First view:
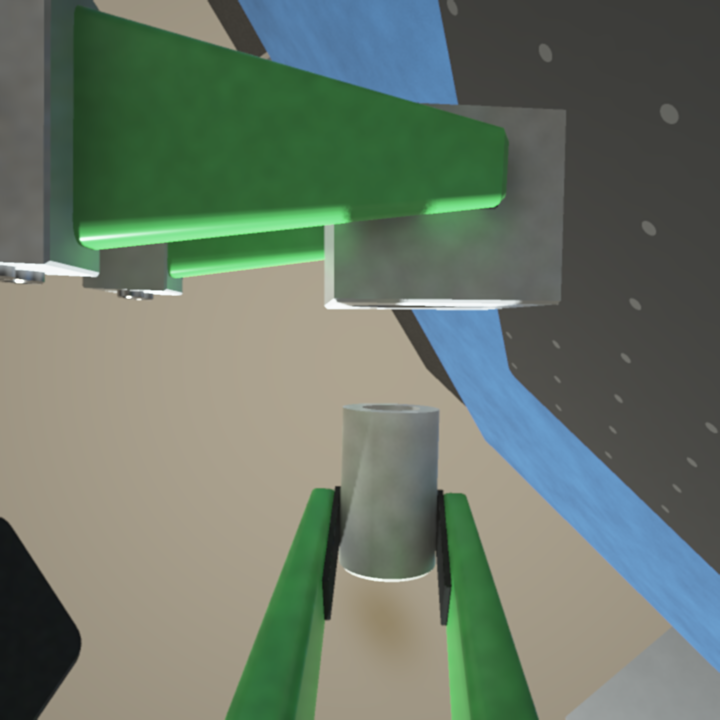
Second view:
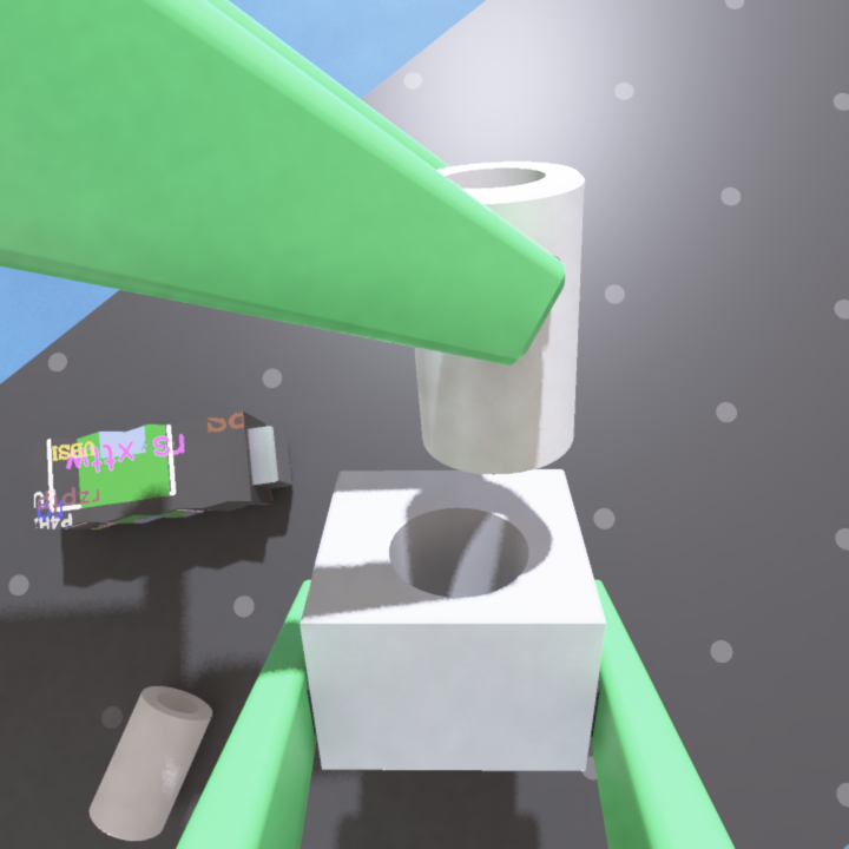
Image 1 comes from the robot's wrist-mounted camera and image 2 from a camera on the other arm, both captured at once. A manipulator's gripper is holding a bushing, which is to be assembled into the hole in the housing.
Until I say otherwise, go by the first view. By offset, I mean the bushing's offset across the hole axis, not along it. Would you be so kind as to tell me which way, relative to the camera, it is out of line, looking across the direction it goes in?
Away from the camera
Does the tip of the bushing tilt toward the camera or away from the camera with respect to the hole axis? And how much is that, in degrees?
away, 3°
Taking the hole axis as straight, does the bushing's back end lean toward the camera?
yes
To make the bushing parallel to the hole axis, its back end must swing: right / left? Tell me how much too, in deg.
right, 1°
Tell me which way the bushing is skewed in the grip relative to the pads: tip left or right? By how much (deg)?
0°
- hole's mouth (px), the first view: [403, 306]
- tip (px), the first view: [390, 407]
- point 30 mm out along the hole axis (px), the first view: [401, 464]
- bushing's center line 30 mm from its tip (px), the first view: [387, 558]
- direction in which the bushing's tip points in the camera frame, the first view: [0.03, -1.00, -0.02]
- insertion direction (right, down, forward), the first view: [0.01, -1.00, -0.07]
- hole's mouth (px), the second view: [458, 548]
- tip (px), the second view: [497, 432]
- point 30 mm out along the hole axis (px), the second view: [458, 354]
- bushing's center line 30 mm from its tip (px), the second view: [491, 187]
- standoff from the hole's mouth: 19.8 mm
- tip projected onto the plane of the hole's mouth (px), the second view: [493, 554]
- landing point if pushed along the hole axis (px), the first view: [391, 307]
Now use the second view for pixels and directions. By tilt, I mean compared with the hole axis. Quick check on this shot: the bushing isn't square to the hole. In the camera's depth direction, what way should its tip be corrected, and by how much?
Toward the camera, 2°
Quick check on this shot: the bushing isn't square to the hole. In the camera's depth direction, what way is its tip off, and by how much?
Away from the camera, 2°
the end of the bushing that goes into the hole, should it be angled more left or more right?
left
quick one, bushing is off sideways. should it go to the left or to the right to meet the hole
to the left
